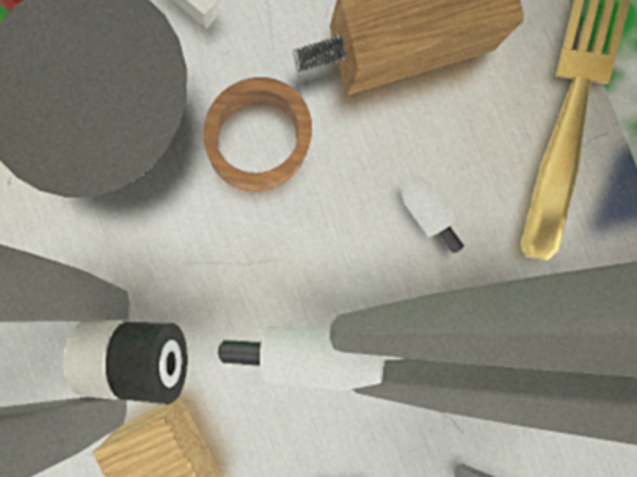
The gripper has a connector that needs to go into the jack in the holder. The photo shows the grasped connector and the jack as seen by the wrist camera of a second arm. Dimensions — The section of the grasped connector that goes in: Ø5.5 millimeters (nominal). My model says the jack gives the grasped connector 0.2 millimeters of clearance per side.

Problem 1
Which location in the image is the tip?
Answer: (220, 351)
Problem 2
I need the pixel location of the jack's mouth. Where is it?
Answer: (170, 363)
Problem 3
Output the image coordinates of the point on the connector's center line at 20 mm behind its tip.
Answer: (309, 357)
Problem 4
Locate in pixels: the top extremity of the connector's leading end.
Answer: (221, 342)
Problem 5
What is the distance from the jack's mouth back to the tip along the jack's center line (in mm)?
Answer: 11.3 mm
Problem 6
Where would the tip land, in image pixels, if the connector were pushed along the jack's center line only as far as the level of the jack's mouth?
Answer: (175, 348)
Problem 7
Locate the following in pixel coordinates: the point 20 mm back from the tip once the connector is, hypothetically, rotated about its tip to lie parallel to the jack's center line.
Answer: (309, 355)
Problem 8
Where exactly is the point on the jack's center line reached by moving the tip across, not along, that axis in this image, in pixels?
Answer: (216, 366)
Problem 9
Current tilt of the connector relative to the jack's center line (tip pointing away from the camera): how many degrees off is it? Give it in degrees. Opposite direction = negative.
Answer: -2.0
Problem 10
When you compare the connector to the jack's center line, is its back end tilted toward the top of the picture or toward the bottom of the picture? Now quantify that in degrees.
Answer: Down, 1.1 degrees
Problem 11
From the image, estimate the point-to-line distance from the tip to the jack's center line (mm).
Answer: 4.0 mm
